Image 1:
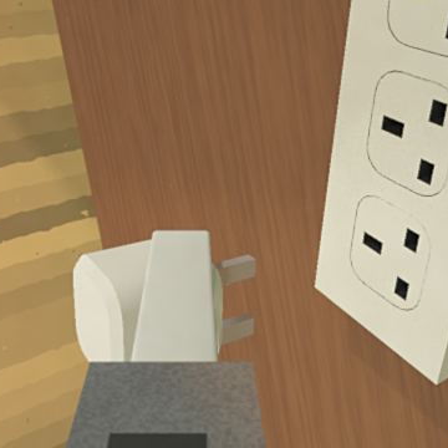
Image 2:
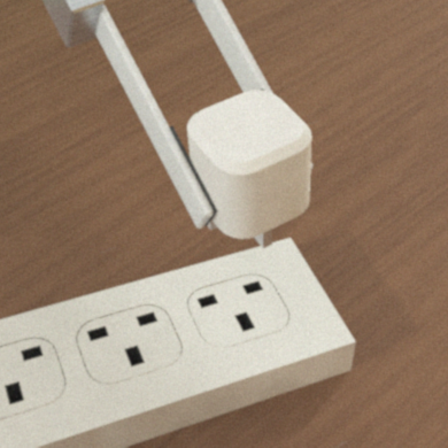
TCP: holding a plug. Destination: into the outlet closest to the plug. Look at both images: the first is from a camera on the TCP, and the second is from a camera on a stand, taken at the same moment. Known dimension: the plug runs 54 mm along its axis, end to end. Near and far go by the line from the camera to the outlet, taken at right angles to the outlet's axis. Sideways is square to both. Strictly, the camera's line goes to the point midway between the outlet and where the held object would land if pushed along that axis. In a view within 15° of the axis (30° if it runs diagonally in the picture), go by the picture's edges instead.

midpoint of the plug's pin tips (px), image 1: (236, 282)
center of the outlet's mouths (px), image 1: (386, 252)
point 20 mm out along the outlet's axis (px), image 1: (349, 267)
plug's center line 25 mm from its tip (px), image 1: (174, 300)
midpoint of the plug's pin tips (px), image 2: (251, 228)
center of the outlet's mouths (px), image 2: (238, 309)
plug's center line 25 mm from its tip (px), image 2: (250, 183)
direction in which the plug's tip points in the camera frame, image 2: [0.01, 0.71, 0.70]
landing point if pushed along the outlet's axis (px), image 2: (246, 331)
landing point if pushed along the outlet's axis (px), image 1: (363, 234)
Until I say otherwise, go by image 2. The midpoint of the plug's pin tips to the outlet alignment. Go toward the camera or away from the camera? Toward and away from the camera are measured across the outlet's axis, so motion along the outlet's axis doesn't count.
away
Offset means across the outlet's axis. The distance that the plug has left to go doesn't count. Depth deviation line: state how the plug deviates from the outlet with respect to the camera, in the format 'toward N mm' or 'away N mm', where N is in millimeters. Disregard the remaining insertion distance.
toward 12.0 mm
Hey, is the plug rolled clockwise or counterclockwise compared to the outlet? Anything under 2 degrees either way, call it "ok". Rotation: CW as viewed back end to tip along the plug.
counterclockwise
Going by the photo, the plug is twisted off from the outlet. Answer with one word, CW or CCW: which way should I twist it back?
CW
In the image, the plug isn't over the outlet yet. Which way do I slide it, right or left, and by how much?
Left, 4.2 mm
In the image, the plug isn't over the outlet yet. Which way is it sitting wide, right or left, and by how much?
Right, 4.2 mm
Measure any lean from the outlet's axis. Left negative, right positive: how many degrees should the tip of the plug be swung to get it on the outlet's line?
-3°
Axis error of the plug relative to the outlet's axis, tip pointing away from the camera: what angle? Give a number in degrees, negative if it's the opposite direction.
3
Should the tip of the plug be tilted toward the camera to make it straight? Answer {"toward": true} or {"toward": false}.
{"toward": true}
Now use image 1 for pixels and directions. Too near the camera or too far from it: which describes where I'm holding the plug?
Too far from it.
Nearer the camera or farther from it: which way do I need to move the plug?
Nearer the camera.
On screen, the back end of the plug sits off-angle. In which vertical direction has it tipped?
Up
